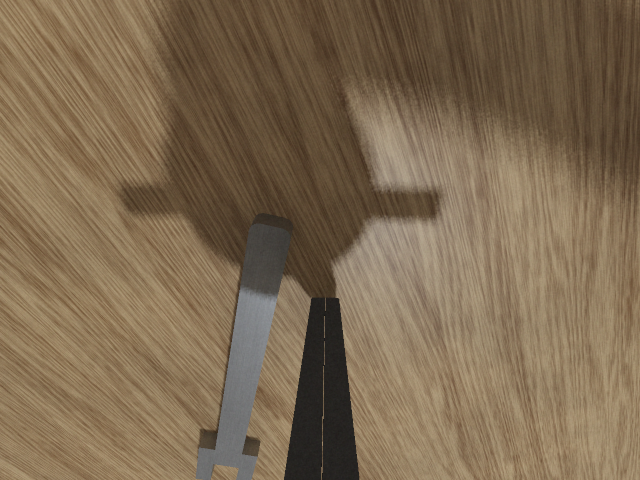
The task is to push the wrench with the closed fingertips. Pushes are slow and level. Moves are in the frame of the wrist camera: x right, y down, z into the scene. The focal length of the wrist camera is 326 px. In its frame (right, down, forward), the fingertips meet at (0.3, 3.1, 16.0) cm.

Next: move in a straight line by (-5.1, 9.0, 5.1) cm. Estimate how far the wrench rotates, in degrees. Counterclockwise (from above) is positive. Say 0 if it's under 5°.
0

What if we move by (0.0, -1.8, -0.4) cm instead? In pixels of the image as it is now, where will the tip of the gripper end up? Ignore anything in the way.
(325, 266)

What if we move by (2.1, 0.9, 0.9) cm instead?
(365, 317)
